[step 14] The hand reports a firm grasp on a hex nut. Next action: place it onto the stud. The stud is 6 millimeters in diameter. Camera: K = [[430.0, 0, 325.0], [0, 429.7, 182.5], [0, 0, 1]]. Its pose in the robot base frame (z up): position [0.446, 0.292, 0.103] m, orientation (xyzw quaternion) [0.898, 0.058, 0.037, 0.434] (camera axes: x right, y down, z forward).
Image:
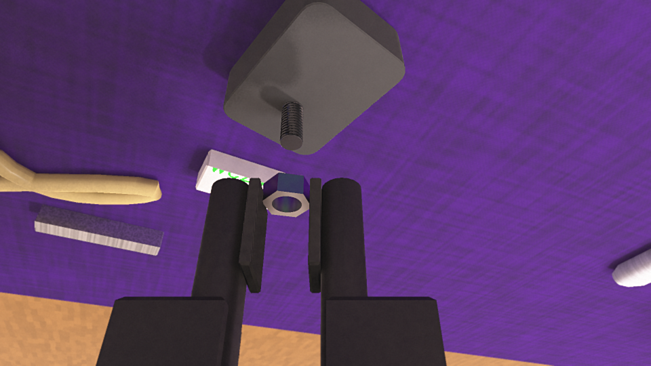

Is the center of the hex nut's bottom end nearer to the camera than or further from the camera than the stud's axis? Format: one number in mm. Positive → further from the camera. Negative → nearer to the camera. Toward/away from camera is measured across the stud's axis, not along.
-2.6

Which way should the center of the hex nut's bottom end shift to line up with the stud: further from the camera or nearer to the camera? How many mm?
2.6 mm further

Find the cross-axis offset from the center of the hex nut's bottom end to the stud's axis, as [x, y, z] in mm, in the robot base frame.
[0.4, -2.5, 0.0]

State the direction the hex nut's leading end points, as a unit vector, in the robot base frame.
[0.01, 0.05, -1.00]

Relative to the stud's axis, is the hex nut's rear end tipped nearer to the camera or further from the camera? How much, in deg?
3° further

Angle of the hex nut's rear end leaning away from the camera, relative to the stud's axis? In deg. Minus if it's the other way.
3

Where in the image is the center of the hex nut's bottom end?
(288, 185)

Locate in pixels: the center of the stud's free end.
(291, 143)

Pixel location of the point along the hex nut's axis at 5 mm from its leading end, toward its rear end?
(286, 204)

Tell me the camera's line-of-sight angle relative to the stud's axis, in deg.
46

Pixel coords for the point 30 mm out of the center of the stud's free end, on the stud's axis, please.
(286, 246)

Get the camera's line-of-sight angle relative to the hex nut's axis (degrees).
55

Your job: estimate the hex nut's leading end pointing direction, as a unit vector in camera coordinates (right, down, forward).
[0.00, -0.81, 0.59]

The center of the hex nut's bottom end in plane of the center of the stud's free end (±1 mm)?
No

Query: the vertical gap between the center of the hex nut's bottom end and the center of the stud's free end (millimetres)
15.7

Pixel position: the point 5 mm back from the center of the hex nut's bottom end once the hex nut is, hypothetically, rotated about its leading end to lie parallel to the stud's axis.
(287, 203)

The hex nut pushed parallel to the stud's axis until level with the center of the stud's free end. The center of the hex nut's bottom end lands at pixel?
(290, 135)
